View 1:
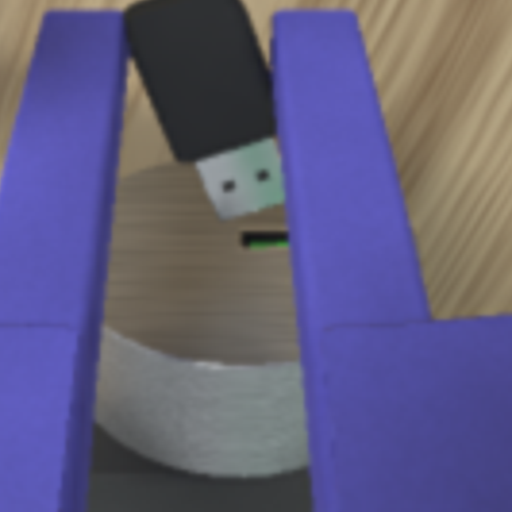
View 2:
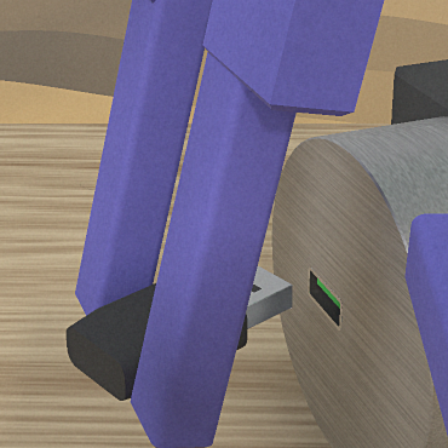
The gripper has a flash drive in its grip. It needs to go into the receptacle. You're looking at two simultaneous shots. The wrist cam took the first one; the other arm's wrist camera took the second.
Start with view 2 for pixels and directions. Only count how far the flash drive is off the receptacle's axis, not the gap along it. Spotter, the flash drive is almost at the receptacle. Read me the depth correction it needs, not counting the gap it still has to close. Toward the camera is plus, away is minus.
-8.3 mm
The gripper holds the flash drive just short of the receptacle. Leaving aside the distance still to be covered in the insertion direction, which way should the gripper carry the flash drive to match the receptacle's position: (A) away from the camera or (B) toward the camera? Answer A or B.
A
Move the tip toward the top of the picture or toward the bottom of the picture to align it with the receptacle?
Down
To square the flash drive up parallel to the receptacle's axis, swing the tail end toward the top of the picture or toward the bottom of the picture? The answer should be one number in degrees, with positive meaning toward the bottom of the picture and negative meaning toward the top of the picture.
-11
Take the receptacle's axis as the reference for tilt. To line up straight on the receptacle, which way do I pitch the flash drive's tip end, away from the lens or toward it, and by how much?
Toward the lens, 16°
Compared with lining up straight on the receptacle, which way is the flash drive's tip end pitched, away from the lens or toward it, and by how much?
Away from the lens, 16°
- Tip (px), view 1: (256, 203)
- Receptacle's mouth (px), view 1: (277, 238)
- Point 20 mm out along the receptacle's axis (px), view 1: (283, 135)
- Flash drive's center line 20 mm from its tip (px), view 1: (213, 92)
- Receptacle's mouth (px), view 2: (324, 298)
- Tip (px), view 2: (268, 282)
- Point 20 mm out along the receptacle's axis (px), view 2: (219, 319)
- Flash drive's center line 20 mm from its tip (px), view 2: (175, 325)
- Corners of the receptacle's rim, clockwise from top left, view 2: (310, 269), (340, 303), (339, 327), (309, 293)
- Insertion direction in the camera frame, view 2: [0.94, -0.15, 0.30]
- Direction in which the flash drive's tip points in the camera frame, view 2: [0.77, -0.28, 0.57]
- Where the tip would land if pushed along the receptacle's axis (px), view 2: (337, 268)
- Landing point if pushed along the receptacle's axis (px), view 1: (254, 268)
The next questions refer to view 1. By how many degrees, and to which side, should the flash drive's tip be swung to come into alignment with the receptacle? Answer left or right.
20 degrees, left
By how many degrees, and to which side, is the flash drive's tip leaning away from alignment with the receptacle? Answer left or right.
20 degrees, right
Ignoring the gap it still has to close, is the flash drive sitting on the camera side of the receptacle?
Yes
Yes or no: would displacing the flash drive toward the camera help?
No
